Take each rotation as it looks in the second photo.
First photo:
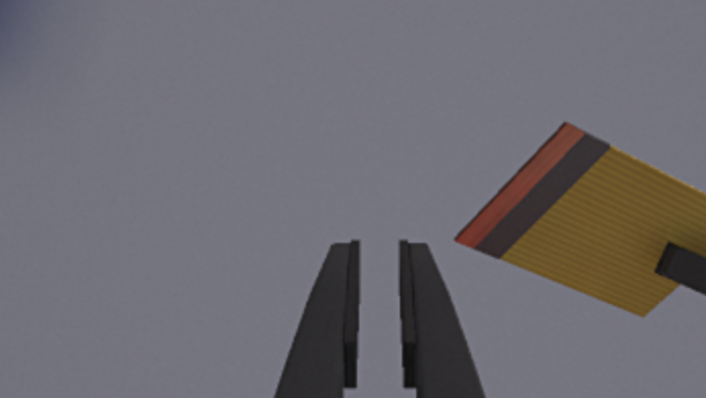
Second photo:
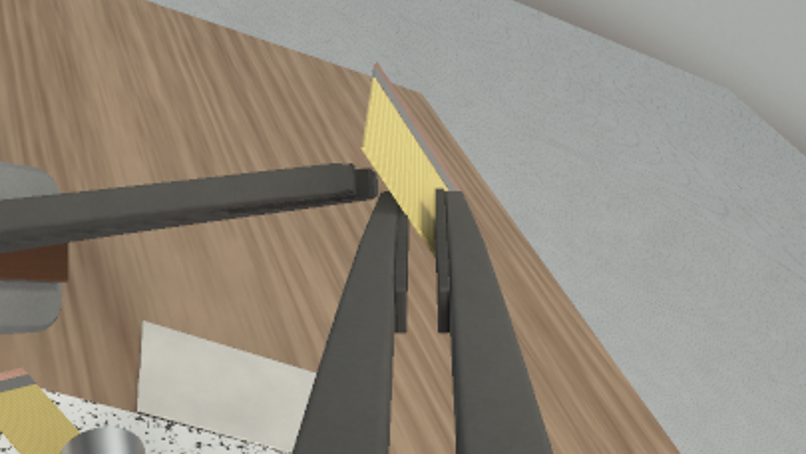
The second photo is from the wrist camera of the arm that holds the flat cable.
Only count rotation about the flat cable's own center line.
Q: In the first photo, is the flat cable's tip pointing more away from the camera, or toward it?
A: toward
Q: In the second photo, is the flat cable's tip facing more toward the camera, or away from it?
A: away
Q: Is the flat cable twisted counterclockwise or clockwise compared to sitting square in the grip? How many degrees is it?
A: counterclockwise, 32°
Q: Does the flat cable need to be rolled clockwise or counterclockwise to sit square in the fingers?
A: clockwise
